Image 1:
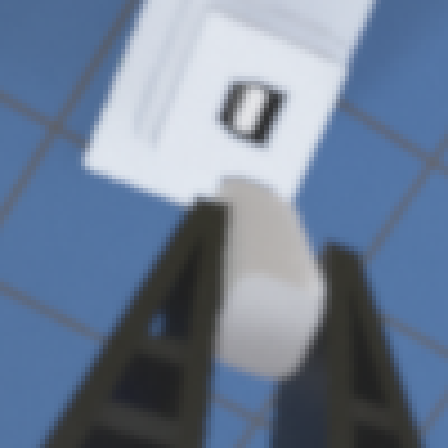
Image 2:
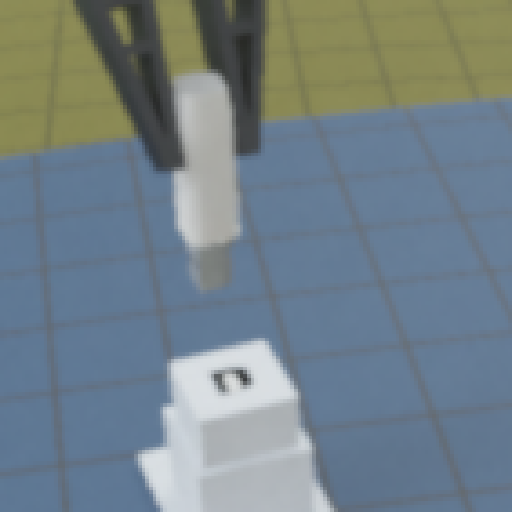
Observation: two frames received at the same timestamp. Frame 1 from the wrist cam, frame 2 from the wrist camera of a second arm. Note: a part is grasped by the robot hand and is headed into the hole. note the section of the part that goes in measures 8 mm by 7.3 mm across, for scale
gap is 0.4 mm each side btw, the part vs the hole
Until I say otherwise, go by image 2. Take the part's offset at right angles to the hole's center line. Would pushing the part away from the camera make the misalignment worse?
Yes
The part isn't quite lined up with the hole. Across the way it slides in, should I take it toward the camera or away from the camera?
toward
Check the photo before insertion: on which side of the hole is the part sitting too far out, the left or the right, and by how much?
The left, 2 mm
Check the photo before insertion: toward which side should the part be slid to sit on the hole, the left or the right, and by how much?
The right, 2 mm
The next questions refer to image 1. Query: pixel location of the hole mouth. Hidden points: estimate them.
(250, 110)
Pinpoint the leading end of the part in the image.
(238, 203)
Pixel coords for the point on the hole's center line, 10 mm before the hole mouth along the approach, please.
(256, 125)
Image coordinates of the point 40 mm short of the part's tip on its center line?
(261, 307)
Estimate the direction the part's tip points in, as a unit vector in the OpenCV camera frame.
[-0.18, -0.32, 0.93]
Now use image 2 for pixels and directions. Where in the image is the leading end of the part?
(212, 280)
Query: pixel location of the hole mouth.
(232, 379)
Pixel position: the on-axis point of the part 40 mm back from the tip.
(200, 109)
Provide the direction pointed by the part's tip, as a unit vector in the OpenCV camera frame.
[0.06, 0.69, 0.72]
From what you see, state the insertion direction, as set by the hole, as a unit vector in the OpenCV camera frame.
[0.08, 0.69, 0.72]
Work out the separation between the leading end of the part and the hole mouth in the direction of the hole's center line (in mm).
20 mm
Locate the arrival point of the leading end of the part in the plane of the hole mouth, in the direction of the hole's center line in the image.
(219, 357)
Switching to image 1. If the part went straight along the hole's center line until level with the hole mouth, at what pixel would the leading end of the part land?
(228, 166)
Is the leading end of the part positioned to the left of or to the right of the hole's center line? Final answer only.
Left
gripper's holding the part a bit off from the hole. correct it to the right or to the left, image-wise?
to the right
